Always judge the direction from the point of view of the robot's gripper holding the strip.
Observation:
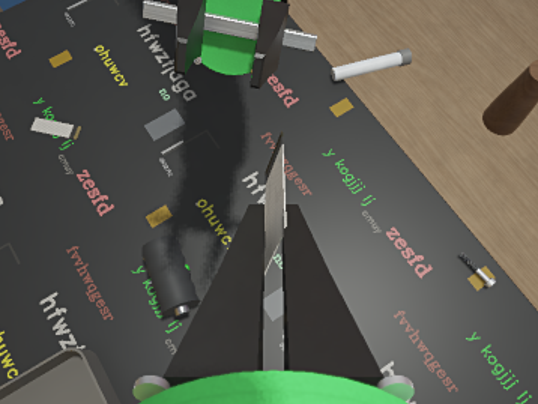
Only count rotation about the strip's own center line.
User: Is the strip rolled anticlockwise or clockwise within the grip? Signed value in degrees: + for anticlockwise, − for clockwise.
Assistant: -20
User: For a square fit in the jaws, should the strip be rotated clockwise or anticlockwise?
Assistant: anticlockwise
